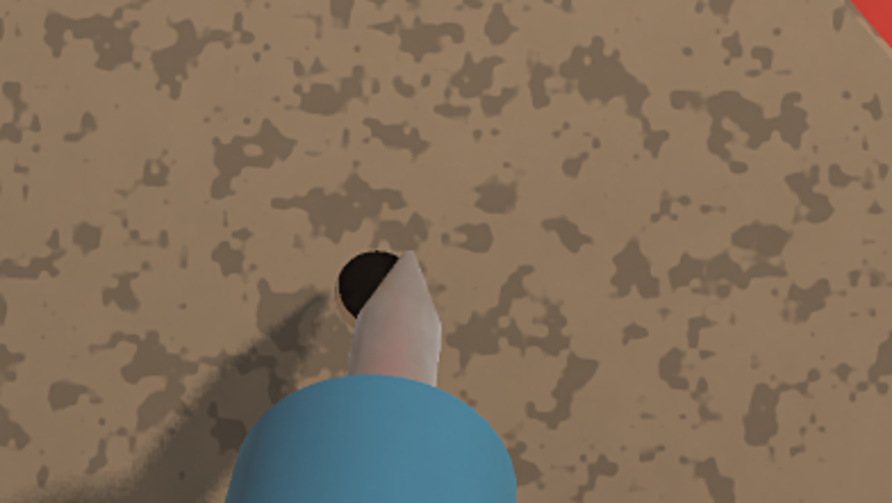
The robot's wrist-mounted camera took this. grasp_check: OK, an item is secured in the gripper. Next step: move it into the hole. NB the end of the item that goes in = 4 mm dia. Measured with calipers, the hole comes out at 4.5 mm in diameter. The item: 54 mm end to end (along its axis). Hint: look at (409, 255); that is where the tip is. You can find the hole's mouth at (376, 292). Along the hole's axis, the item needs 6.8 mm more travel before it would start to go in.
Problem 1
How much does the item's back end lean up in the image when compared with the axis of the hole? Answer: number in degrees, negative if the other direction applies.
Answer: -20
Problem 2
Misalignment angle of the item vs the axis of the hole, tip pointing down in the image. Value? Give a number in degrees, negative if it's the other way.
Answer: -20
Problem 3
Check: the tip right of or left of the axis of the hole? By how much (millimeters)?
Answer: Right, 2.3 mm
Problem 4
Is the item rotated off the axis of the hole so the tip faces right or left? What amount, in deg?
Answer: 0°
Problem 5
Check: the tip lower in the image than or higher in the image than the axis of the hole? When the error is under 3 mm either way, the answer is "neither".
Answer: Higher
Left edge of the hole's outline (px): (334, 292)
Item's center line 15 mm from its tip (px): (378, 468)
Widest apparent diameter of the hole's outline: 84 px
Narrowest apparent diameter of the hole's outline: 83 px
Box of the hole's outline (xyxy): [334, 251, 418, 334]
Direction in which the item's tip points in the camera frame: [0.00, -0.34, 0.94]
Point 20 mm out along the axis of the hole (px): (324, 422)
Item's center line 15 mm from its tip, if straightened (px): (376, 346)
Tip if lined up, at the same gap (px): (361, 329)
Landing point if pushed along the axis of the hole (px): (420, 224)
